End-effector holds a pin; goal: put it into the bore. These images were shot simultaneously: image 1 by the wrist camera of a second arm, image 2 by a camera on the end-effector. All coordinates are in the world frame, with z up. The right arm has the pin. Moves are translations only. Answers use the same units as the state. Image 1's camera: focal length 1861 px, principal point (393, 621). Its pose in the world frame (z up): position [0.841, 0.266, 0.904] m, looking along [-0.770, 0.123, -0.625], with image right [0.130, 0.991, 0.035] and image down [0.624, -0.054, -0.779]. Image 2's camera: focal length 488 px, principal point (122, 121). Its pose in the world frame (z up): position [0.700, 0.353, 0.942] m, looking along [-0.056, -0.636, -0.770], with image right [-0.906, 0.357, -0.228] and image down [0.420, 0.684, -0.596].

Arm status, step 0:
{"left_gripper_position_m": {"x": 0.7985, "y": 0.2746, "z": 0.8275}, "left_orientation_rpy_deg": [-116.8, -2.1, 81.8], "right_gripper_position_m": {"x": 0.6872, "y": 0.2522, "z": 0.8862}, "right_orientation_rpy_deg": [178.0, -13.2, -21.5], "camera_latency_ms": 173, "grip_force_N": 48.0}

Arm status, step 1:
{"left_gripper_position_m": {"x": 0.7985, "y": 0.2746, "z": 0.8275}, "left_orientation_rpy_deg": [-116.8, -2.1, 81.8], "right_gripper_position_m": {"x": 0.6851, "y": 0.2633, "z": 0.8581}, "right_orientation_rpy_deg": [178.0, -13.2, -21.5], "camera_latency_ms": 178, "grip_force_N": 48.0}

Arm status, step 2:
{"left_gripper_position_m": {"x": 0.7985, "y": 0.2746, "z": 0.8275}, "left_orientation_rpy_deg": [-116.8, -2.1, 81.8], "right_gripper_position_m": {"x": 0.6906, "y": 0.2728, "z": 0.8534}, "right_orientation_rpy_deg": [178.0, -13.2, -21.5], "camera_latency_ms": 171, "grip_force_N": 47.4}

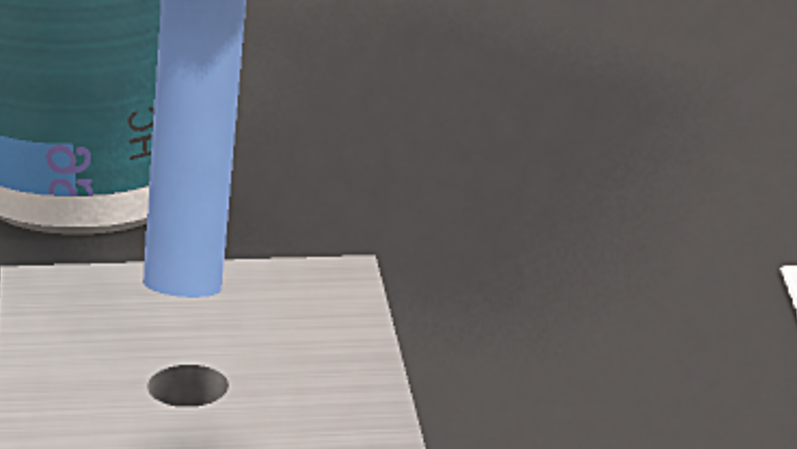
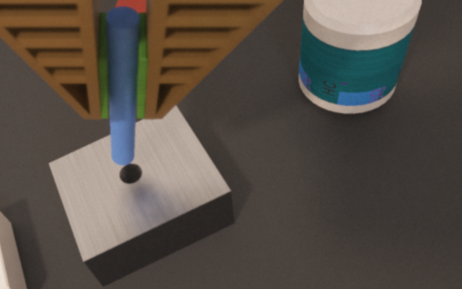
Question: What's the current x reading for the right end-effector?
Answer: 0.6906 m
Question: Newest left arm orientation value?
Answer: [-116.8, -2.1, 81.8]
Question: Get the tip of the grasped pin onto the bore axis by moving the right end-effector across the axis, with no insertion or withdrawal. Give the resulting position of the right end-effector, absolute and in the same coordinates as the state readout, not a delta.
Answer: {"x": 0.6906, "y": 0.2730, "z": 0.8534}
